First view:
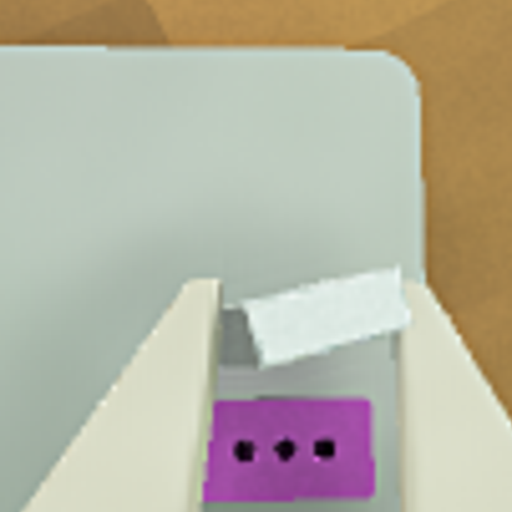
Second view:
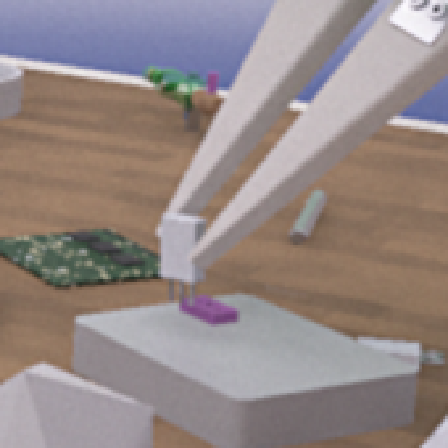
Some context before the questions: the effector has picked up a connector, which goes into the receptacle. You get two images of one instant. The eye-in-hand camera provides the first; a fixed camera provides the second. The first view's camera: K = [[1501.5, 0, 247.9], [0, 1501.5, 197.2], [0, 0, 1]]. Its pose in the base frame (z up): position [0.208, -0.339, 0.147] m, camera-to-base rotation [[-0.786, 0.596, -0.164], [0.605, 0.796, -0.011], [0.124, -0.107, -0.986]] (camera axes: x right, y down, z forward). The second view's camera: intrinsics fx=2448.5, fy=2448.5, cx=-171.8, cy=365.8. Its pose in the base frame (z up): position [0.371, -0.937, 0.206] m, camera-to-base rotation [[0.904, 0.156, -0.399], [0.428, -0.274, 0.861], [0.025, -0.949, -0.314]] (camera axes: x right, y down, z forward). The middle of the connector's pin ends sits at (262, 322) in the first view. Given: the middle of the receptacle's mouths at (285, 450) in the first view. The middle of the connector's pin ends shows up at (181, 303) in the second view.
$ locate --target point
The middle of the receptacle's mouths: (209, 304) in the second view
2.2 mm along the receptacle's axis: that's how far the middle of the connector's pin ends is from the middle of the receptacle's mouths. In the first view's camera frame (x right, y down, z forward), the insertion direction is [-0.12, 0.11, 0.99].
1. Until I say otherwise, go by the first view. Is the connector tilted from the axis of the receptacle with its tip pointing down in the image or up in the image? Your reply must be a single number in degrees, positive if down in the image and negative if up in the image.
0
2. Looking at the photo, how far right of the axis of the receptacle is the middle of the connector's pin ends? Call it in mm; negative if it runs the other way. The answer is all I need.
-2
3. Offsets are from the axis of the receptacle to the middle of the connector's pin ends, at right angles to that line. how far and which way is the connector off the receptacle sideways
2 mm left
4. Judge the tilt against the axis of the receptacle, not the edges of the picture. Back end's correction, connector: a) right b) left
b
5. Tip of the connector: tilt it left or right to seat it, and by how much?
Right by 5°
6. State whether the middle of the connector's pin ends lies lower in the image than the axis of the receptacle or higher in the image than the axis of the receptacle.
higher
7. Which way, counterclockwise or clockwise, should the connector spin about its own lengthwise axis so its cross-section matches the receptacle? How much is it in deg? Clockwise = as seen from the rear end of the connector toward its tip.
clockwise, 14 deg
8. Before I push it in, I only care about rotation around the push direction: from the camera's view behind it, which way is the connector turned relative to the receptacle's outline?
Counterclockwise
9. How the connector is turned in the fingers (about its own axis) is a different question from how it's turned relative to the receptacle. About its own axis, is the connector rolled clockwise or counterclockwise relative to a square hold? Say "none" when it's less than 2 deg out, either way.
counterclockwise
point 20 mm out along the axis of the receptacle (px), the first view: (325, 466)
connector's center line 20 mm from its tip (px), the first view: (320, 318)
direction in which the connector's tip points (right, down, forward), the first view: [-0.20, 0.10, 0.97]
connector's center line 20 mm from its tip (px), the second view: (183, 229)
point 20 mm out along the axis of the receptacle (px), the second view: (214, 232)
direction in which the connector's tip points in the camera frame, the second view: [0.00, 0.97, 0.24]
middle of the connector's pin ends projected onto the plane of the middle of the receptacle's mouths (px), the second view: (180, 311)
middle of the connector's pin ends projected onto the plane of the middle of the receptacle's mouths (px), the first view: (258, 323)
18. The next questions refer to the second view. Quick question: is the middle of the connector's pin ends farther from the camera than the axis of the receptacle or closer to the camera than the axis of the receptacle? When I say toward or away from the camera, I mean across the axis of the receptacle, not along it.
closer
